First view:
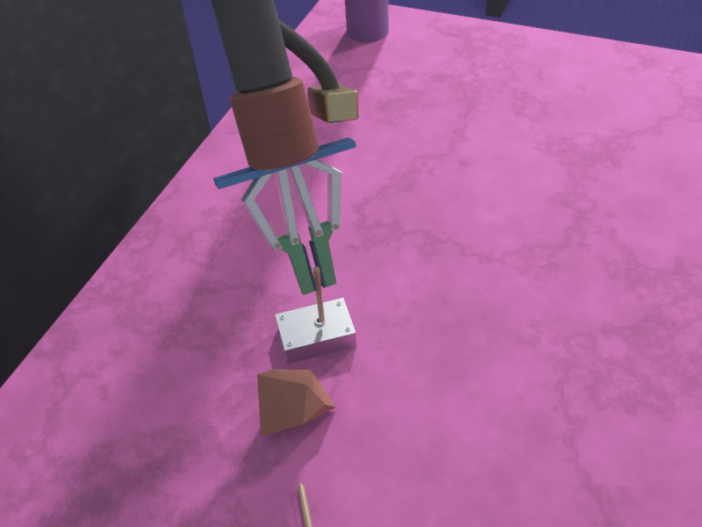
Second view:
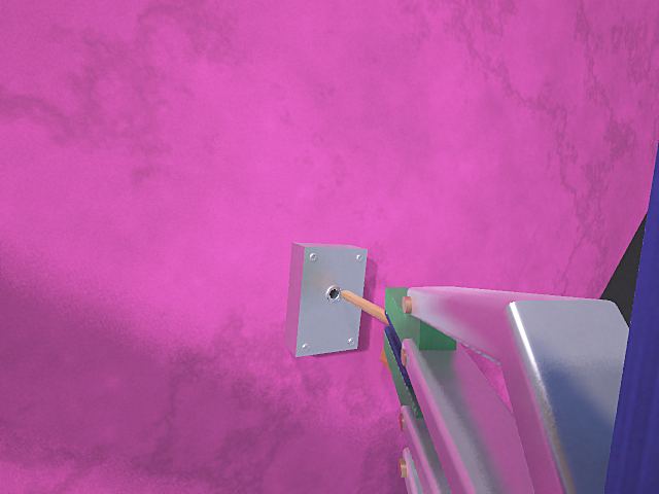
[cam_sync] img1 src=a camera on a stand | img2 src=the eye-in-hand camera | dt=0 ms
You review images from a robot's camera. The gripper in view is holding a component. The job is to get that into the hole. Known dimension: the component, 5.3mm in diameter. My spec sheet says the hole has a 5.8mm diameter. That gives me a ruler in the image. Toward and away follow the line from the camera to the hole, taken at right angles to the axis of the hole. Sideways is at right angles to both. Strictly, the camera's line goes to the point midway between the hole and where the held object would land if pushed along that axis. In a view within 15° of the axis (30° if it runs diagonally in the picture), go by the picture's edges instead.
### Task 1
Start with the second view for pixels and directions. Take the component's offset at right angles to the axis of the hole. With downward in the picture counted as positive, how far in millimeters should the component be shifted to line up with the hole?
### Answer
+3.1 mm
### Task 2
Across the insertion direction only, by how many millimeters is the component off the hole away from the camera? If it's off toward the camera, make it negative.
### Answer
+3.4 mm
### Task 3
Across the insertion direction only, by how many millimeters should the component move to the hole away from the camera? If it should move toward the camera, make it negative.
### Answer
-3.4 mm
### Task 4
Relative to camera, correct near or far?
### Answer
Near
